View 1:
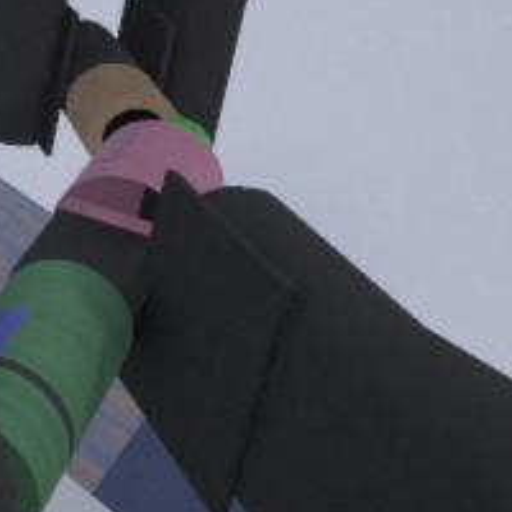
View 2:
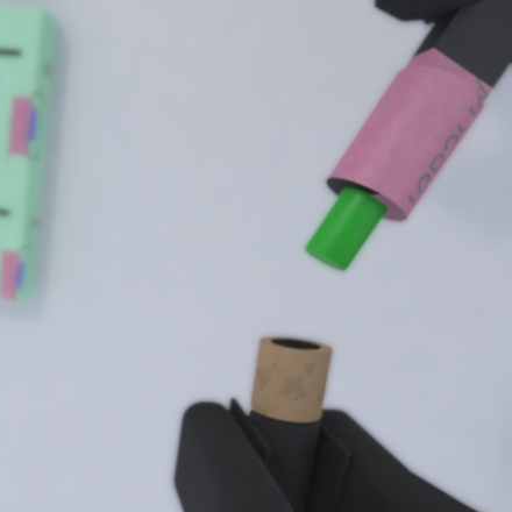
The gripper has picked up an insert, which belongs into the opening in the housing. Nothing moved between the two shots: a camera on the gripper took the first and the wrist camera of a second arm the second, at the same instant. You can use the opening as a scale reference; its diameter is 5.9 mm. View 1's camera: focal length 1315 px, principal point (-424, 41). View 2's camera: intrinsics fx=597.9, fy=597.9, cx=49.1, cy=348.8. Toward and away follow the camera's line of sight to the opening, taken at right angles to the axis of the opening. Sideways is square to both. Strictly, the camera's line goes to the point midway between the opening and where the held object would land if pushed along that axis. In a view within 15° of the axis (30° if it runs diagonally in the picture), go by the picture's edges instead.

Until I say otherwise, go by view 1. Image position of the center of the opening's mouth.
(135, 137)
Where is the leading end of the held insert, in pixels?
(178, 146)
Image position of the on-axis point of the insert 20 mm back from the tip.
(122, 232)
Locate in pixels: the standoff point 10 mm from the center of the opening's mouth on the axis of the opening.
(166, 181)
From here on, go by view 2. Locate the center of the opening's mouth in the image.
(295, 343)
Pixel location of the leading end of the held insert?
(324, 260)
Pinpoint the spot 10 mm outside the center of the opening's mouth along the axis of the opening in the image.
(308, 265)
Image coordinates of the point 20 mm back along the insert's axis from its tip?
(430, 103)
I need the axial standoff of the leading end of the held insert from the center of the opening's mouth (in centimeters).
1.10
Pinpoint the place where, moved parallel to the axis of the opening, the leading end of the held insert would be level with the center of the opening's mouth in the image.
(308, 351)
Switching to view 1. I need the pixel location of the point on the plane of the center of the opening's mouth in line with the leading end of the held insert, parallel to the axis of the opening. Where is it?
(143, 100)
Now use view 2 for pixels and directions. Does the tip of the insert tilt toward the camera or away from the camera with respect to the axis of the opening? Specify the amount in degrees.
13° toward
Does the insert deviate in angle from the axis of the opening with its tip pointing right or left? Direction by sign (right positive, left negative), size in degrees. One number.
-24
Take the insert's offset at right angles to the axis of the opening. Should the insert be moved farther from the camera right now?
Yes
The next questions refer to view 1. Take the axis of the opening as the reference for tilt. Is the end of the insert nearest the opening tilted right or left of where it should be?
right
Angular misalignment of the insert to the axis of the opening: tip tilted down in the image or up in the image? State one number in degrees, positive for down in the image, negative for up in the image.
0
